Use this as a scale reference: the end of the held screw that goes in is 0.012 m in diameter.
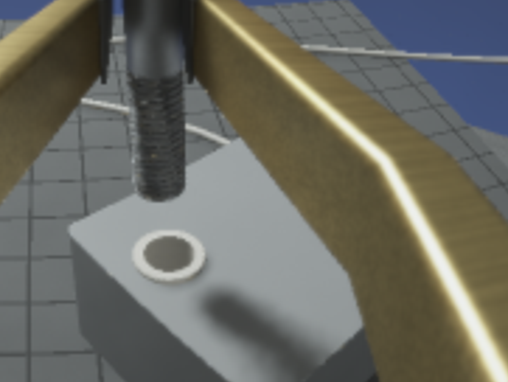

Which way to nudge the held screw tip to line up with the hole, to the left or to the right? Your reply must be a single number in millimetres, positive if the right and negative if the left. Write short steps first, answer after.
Leading end at [159, 186], hole at [169, 253]
Gap along the axis ≈ 23.9 mm
Pushed straight in, it lands at [158, 255]
Its miss has a component of 10.6 px to the left
Scale that way ≈ 4.04 px/mm
Offset = 10.6 / 4.04 = 2.6 mm
=> +2.6
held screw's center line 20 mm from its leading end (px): [157, 116]
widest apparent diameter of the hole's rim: 52 px
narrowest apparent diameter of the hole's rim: 36 px
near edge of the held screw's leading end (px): [159, 203]
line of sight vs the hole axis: 43°
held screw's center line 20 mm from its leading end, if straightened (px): [160, 116]
